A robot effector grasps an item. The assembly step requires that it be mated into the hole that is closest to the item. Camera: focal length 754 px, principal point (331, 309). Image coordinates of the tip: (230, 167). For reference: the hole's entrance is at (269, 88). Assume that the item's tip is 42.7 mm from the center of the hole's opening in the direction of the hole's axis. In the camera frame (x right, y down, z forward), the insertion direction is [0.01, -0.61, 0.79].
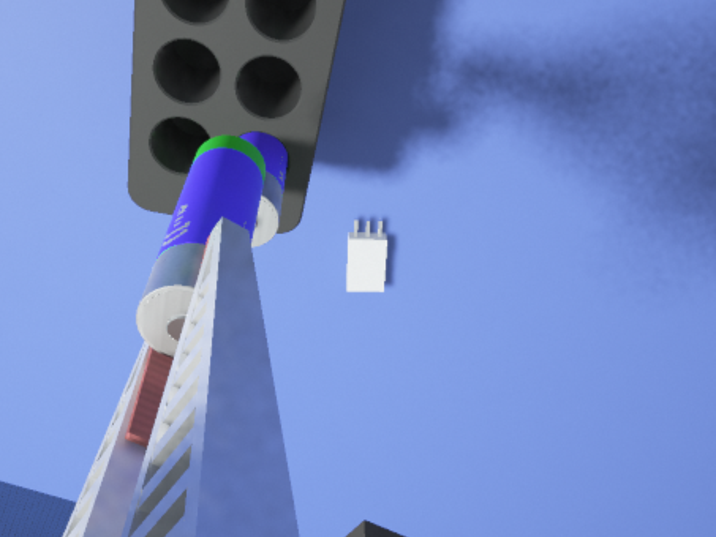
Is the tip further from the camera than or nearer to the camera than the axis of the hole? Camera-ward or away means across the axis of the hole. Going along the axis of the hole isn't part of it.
Further

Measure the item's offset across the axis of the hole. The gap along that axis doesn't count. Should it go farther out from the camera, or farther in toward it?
Farther in toward the camera, 5.8 mm.

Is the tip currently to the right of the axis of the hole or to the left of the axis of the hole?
Left

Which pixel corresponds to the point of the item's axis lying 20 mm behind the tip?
(219, 206)

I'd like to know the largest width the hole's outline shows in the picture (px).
65 px

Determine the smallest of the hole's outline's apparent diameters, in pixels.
61 px

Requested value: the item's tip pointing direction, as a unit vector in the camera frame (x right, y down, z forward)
[0.03, -0.61, 0.79]

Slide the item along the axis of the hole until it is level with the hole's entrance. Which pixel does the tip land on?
(247, 101)

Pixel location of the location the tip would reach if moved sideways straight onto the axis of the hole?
(255, 153)

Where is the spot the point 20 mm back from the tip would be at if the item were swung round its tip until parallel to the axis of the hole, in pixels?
(220, 207)

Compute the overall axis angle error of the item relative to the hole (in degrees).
1°
